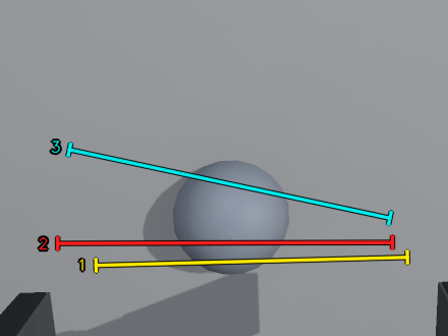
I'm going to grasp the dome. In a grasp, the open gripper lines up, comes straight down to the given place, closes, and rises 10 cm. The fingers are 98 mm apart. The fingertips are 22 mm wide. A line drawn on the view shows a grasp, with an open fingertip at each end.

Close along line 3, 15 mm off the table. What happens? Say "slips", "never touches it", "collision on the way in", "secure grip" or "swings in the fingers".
slips
